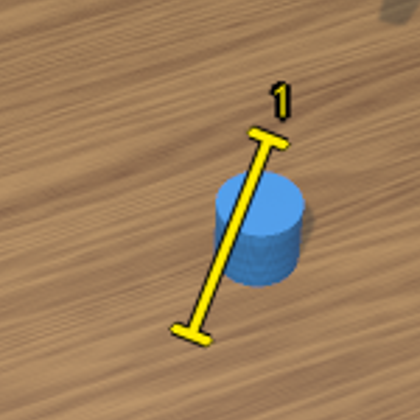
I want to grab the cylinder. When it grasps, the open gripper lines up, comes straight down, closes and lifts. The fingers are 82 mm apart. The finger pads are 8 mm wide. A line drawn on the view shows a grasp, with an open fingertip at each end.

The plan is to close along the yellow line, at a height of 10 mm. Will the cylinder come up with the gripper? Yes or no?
Yes
